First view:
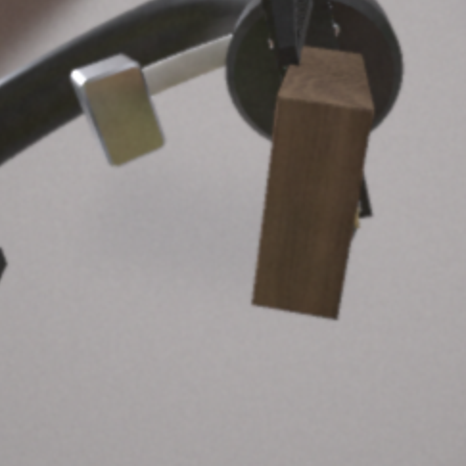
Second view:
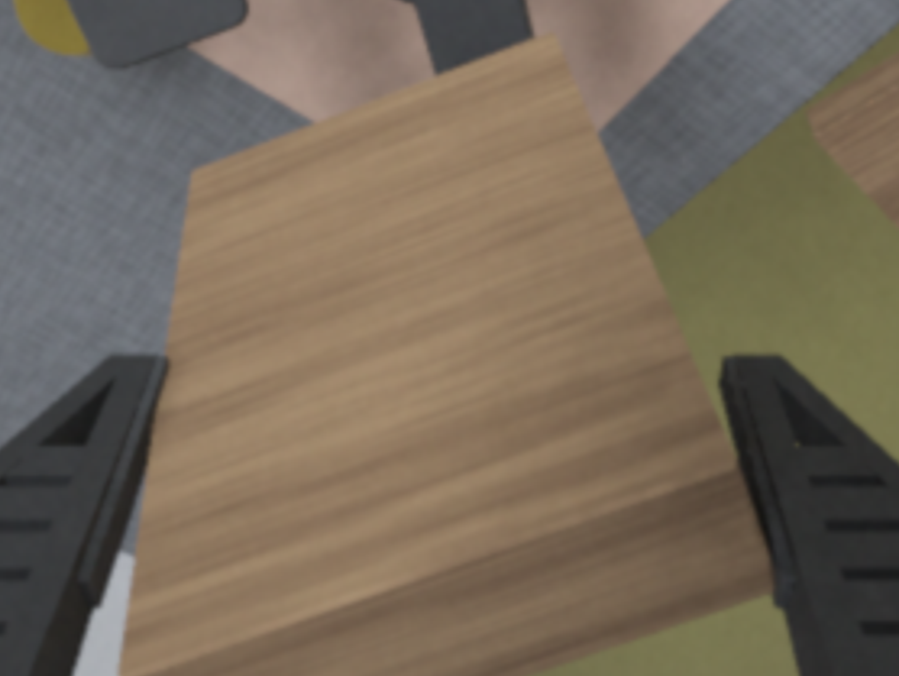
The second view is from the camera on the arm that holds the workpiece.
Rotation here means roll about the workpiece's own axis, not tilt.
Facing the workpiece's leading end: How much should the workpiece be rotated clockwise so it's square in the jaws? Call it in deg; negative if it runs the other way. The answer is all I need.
-20
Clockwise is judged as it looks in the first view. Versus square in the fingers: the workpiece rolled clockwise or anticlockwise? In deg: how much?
clockwise, 20°
